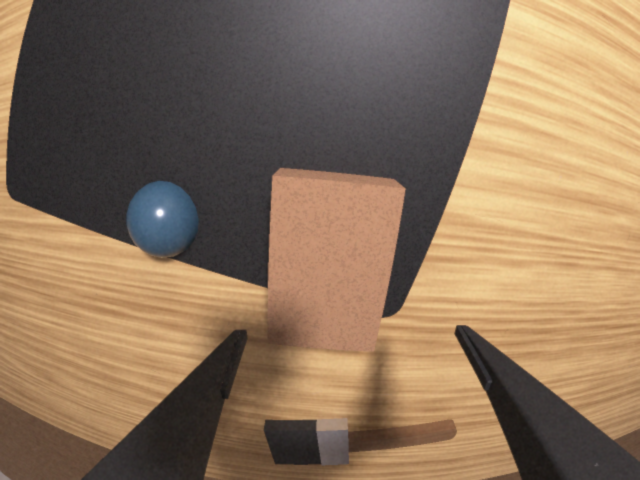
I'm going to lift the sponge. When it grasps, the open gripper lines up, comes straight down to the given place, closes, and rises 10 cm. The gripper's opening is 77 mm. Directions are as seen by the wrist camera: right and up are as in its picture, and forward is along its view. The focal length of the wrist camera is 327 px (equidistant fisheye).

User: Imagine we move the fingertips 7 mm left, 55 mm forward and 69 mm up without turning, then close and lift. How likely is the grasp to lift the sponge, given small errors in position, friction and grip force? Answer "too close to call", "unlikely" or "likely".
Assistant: unlikely

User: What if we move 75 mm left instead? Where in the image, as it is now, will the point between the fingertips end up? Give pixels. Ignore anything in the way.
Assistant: (158, 327)

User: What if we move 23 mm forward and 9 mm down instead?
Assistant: (348, 338)

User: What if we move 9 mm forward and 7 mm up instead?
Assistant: (351, 310)

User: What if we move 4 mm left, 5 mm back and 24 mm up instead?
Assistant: (342, 268)
